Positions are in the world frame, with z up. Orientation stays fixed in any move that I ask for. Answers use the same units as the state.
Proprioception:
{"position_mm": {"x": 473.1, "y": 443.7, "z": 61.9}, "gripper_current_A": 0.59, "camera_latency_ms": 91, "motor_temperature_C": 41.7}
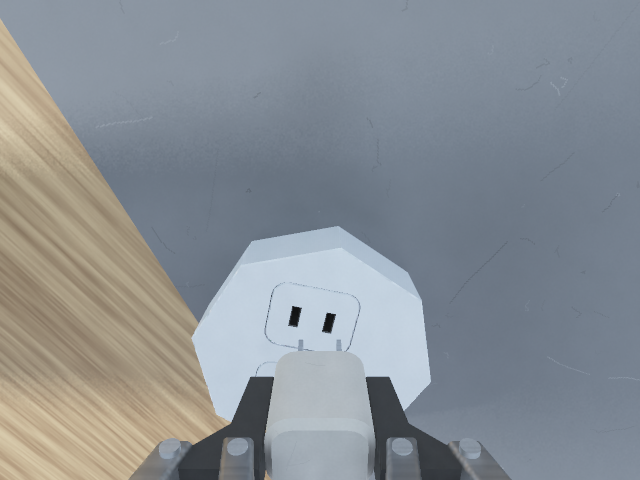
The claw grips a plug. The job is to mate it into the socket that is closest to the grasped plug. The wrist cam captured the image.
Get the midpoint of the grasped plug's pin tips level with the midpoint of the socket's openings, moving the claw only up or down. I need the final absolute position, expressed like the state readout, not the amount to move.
{"x": 473.1, "y": 443.7, "z": 48.9}
